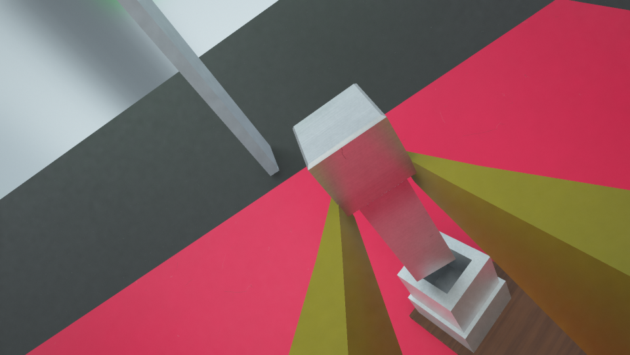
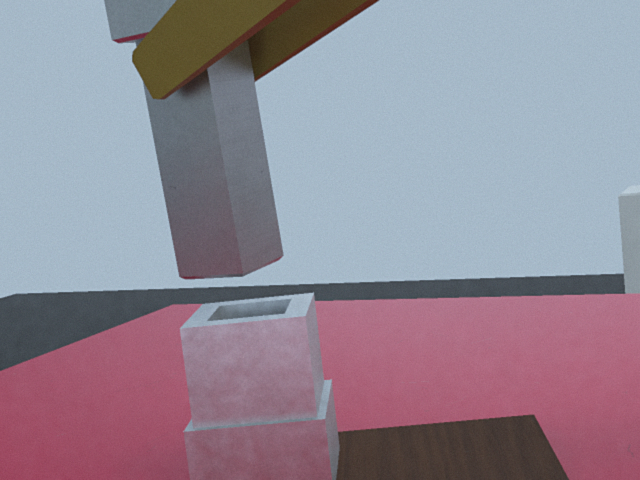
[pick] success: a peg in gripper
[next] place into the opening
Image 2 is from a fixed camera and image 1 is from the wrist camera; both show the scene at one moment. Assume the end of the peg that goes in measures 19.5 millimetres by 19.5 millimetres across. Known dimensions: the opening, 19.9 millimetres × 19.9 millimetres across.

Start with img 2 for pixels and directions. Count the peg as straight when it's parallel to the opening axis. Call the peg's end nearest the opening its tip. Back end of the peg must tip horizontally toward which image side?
Right

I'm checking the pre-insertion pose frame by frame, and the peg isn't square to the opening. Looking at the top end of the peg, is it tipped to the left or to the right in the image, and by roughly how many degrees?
To the left, about 2.8°

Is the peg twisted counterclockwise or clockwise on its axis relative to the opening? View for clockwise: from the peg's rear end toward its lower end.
Clockwise

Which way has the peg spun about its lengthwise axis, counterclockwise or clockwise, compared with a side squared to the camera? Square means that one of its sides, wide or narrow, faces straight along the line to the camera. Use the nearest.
Clockwise

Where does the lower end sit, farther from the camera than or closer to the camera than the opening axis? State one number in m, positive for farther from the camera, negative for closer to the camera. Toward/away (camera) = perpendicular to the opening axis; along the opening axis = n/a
-0.002

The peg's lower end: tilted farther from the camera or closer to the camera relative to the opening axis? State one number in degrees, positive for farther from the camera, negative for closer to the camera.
1.7
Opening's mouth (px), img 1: [441, 266]
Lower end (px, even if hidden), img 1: [426, 255]
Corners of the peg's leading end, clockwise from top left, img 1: [402, 251], [433, 232], [453, 259], [418, 279]
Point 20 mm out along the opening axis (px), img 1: [429, 244]
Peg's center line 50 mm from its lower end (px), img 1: [381, 190]
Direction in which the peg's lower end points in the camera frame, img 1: [0.52, 0.62, 0.58]
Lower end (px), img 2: [232, 269]
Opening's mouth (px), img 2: [250, 309]
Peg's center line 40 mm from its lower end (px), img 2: [205, 114]
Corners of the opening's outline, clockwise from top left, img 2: [219, 305], [291, 298], [284, 313], [206, 321]
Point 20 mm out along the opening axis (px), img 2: [241, 233]
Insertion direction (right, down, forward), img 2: [0.11, 0.99, 0.12]
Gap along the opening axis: 0.011 m
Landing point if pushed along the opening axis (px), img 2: [238, 312]
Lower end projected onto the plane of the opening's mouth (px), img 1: [433, 267]
